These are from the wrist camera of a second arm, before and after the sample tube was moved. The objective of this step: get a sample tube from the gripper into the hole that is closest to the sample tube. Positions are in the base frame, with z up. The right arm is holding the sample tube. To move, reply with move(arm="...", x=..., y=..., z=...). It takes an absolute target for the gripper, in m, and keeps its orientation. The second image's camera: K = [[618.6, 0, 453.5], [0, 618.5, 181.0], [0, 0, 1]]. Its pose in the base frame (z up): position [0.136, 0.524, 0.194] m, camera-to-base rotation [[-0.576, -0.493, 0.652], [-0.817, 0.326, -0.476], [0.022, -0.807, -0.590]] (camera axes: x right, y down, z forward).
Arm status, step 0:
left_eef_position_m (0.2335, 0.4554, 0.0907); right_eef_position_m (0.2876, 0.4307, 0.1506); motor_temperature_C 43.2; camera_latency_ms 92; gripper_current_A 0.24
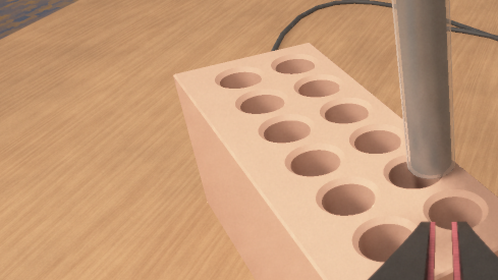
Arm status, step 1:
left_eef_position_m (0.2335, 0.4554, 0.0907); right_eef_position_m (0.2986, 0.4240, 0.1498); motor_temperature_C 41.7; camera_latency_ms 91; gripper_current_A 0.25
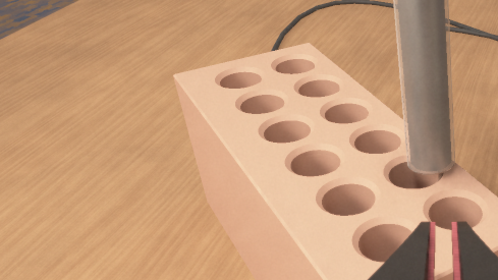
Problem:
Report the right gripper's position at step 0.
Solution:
(0.2876, 0.4307, 0.1506)
